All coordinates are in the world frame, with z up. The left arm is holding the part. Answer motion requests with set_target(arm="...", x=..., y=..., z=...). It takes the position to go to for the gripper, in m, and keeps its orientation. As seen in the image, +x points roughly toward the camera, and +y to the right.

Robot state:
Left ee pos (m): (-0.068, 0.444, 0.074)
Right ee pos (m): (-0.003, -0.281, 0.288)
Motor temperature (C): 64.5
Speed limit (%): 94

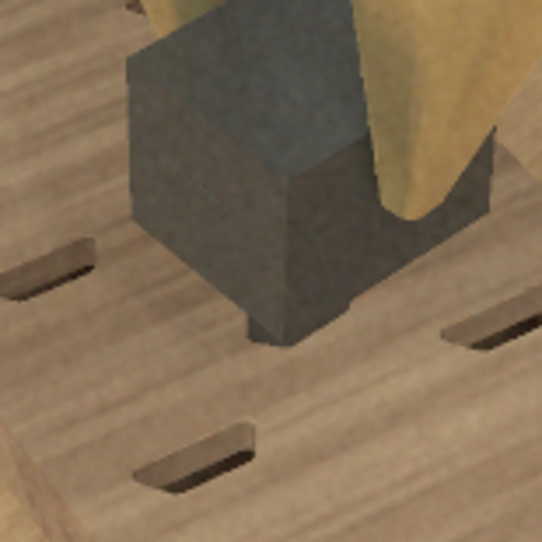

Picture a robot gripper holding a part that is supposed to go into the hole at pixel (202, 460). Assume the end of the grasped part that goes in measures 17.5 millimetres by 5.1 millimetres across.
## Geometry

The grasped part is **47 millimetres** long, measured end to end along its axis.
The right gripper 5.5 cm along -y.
set_target(arm="right", x=-0.003, y=-0.336, z=0.288)
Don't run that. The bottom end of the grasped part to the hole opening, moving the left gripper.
set_target(arm="left", x=-0.059, y=0.431, z=0.055)
